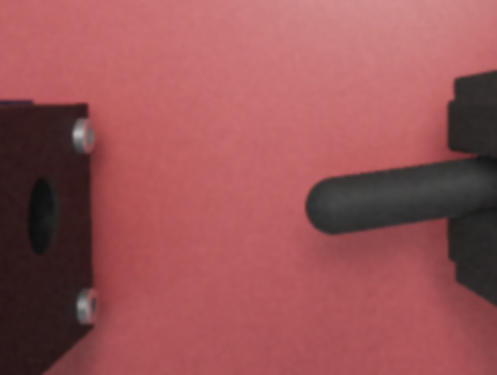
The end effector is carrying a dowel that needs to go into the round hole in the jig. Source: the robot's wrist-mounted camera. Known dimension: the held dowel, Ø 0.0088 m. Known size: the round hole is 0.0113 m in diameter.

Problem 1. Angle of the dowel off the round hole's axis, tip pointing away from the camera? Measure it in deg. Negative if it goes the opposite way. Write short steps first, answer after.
If it were straight, the dowel would be seen about 86° from end-on
It's seen about 95° from end-on
Its tail end leans 95 - 86 = 9° away from the camera, so its tip points toward the camera
=> -9
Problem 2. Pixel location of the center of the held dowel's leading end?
[305, 210]
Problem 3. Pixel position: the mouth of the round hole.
[44, 216]
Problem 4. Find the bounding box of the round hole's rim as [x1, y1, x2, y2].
[29, 177, 58, 255]
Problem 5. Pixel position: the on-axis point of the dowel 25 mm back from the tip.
[464, 186]
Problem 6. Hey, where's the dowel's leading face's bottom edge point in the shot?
[307, 223]
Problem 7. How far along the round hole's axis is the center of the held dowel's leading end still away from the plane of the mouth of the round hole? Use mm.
37.9 mm
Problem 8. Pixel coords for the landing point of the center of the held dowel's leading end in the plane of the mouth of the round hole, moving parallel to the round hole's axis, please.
[45, 214]
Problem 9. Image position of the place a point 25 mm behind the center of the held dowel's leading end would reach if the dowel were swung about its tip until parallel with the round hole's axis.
[471, 207]
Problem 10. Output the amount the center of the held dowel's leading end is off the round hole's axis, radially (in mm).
0.5 mm
